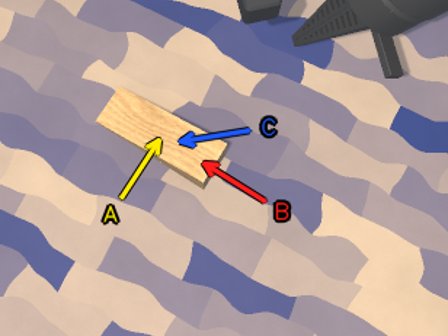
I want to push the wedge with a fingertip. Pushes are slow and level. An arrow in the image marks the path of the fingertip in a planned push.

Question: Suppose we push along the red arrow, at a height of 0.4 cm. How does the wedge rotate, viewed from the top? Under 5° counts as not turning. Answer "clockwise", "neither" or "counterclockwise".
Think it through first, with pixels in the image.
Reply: The push goes from [264, 200] to [204, 163].
In the image, it goes mostly left.
The center of mass is at [175, 143].
The push's line passes through the center of mass.
Pushing left, through the center of mass, slides it with almost no turn.
Answer: neither
